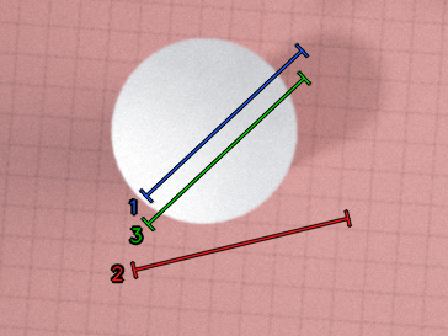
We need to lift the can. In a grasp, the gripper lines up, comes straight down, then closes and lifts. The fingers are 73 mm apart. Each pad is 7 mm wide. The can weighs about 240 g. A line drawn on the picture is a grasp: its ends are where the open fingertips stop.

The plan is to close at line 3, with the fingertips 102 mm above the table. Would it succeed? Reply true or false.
true
